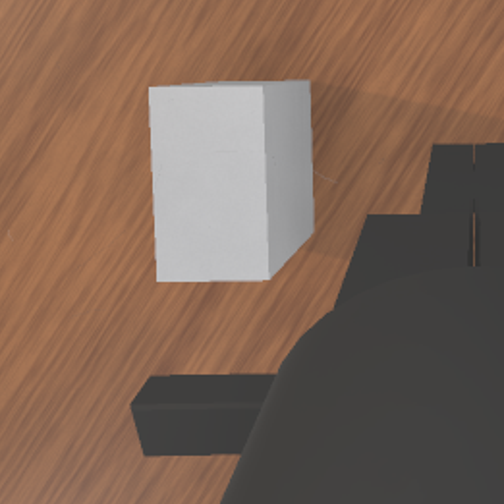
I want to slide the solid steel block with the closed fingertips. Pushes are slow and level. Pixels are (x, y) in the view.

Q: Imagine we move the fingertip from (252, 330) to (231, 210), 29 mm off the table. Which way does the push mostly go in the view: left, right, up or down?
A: up

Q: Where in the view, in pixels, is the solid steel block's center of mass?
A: (242, 169)

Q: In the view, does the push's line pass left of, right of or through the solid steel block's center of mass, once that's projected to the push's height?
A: Through it

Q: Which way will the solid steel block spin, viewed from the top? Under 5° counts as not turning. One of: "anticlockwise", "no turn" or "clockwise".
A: no turn
